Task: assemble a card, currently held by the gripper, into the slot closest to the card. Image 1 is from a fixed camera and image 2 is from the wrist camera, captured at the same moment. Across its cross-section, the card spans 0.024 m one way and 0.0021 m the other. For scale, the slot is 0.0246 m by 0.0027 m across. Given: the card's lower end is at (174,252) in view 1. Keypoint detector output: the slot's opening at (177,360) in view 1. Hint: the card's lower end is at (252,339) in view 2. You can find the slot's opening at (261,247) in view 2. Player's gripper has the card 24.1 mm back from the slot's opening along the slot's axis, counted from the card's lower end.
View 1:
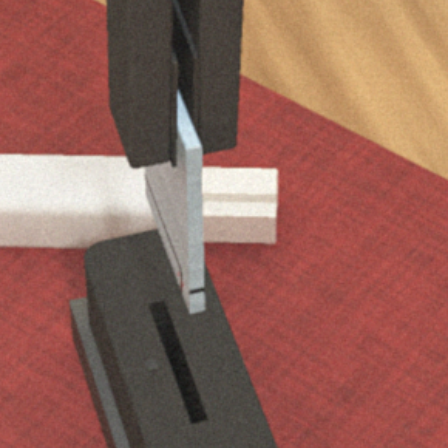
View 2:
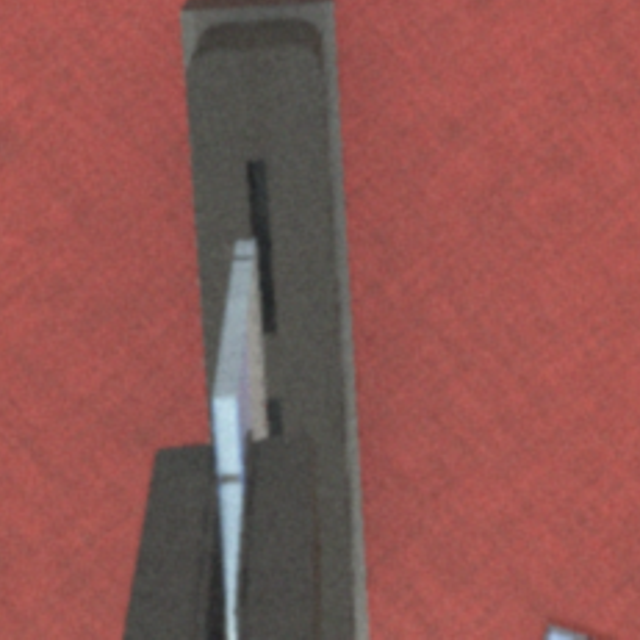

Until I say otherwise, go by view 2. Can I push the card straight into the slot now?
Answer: Yes. It's lined up and straight, so slide it straight in.
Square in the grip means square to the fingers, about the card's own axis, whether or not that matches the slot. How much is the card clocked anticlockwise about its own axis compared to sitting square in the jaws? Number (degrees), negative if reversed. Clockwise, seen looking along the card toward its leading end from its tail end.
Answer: 0
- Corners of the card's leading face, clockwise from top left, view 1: (145,196), (159,193), (204,311), (190,314)
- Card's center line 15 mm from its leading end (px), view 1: (171,177)
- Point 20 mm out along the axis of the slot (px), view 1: (174,271)
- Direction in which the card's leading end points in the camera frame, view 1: [0.04, 0.69, 0.72]
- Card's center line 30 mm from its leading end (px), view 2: (235,512)
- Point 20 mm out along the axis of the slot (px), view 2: (254,322)
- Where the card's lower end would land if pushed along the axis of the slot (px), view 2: (261,247)
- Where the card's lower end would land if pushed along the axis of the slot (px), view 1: (177,360)
